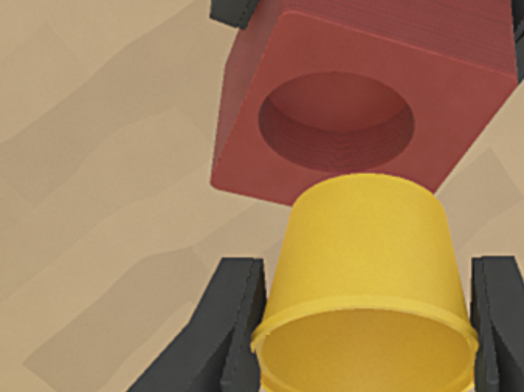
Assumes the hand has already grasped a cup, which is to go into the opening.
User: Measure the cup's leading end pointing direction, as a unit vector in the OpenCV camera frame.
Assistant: [0.00, -0.82, 0.57]
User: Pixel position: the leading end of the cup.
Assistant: (368, 223)
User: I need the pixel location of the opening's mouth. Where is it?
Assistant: (336, 125)
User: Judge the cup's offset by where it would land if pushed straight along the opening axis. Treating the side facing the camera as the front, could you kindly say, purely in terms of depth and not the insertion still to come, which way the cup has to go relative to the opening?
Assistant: Toward the back
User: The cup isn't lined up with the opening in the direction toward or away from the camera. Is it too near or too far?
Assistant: Too near
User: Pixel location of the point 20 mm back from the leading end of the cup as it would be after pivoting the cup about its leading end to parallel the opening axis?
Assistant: (366, 311)
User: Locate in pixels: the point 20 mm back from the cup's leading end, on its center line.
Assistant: (366, 309)
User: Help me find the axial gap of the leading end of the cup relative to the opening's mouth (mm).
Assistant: 29
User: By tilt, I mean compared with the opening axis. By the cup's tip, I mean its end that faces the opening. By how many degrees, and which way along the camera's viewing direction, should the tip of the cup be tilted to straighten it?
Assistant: 2° toward the camera
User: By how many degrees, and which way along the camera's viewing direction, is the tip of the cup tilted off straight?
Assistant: 2° away from the camera
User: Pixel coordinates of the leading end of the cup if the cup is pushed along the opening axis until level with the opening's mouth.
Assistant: (370, 109)
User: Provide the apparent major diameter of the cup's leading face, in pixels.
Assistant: 157
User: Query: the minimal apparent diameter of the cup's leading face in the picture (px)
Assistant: 93
